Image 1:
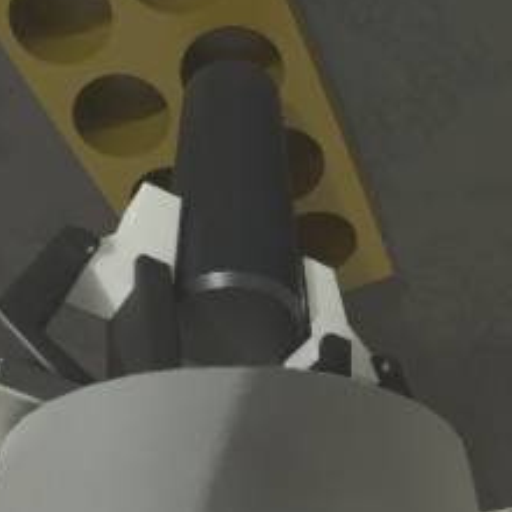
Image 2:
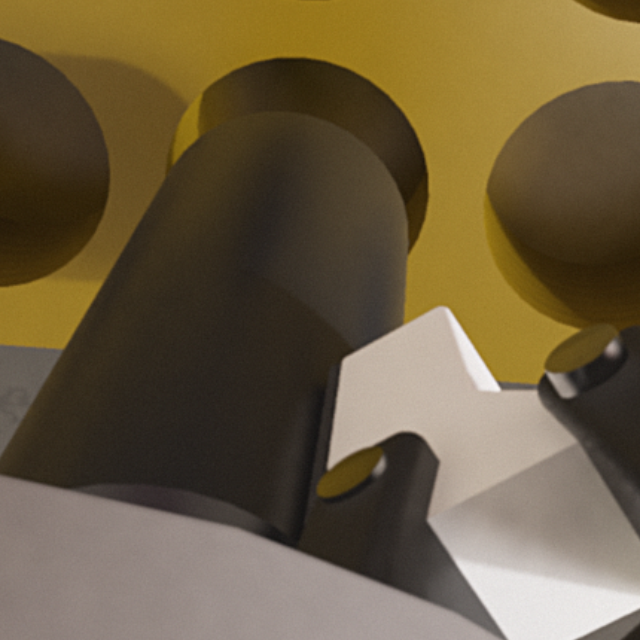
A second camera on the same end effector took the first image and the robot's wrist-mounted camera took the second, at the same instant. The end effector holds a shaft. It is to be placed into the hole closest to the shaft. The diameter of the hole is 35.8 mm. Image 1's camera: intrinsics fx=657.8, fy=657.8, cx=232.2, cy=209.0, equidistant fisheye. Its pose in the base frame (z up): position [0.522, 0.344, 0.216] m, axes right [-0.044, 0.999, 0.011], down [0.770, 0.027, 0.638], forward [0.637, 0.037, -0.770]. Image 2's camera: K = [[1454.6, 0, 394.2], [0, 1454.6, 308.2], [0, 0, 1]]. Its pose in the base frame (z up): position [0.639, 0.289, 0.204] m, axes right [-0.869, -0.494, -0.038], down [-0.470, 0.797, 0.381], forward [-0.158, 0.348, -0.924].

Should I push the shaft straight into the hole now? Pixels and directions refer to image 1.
Yes. It's lined up and straight, so push it straight in.
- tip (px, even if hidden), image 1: [231, 99]
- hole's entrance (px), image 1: [232, 73]
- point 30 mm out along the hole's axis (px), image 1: [233, 119]
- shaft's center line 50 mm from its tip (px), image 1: [231, 197]
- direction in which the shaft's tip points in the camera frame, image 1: [0.00, -0.63, 0.77]
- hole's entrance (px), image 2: [296, 187]
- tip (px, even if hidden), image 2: [282, 230]
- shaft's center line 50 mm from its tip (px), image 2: [229, 407]
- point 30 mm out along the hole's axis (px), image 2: [271, 266]
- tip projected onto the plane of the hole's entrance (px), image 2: [297, 186]
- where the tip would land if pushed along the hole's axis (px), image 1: [231, 73]

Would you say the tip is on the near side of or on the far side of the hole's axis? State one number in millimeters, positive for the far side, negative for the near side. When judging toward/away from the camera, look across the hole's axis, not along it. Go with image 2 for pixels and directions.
0
